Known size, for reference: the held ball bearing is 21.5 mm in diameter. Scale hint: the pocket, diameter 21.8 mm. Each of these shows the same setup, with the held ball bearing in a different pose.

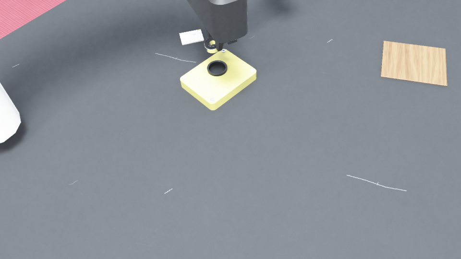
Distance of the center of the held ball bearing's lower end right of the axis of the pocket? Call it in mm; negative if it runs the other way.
-2

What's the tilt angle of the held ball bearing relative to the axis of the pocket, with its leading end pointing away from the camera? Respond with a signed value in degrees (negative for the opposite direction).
6

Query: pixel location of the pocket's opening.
(217, 67)

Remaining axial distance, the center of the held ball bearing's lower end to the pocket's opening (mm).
32 mm

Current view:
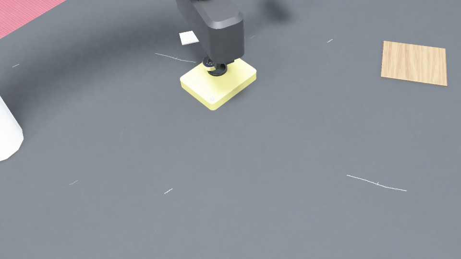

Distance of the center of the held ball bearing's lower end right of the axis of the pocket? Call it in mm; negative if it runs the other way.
-7

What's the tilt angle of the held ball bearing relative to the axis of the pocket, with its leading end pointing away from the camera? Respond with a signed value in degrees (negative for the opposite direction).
6

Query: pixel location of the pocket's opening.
(217, 67)

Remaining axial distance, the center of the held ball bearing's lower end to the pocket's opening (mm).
9 mm

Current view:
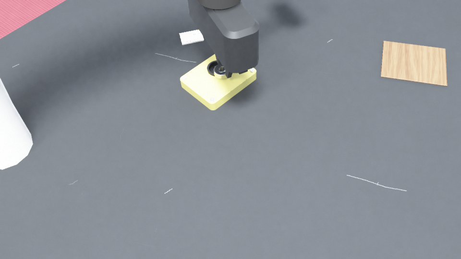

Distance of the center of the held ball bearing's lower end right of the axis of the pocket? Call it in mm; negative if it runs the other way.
6

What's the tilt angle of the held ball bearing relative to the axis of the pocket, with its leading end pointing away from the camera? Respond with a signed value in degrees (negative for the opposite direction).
-1

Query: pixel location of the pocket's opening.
(217, 67)

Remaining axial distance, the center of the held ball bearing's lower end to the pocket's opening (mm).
0 mm

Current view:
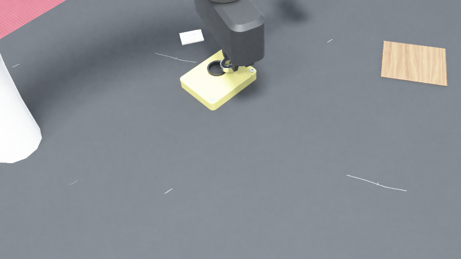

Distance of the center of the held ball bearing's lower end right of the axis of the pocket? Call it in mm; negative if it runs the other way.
15

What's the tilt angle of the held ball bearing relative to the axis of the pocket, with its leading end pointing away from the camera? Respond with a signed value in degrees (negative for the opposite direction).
-2

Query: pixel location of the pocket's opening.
(217, 67)

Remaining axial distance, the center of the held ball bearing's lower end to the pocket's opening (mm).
3 mm

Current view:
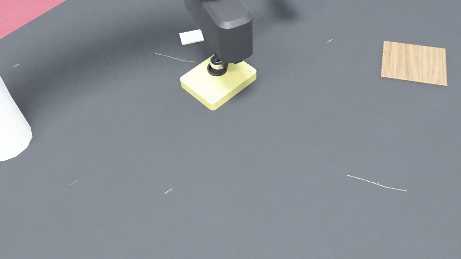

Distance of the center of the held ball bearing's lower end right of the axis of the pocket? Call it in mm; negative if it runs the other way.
3

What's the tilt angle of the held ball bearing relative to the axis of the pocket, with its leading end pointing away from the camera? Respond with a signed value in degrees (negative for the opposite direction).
0

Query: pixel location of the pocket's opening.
(217, 67)

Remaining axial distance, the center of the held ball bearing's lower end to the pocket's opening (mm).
7 mm

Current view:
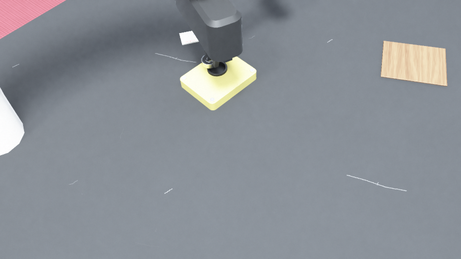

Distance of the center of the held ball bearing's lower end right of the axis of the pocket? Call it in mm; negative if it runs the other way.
-9

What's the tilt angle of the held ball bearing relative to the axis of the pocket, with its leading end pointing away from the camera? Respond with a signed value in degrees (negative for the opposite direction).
0

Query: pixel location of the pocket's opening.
(217, 67)

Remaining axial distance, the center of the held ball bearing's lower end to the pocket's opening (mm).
3 mm

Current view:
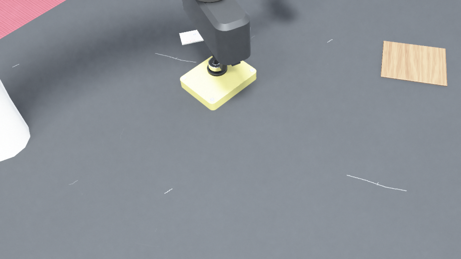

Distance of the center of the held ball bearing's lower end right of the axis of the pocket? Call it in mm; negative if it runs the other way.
0

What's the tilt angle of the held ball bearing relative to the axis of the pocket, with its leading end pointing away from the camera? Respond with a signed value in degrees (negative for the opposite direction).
0

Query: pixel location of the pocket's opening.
(217, 67)

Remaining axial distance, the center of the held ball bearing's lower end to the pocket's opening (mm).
3 mm
